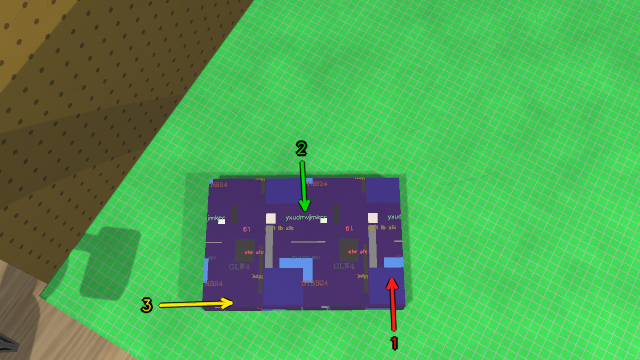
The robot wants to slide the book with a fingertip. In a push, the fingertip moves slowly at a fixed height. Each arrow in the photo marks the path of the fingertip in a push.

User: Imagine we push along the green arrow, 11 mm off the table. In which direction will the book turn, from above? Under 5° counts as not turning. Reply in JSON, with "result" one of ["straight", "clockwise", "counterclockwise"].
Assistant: {"result": "straight"}
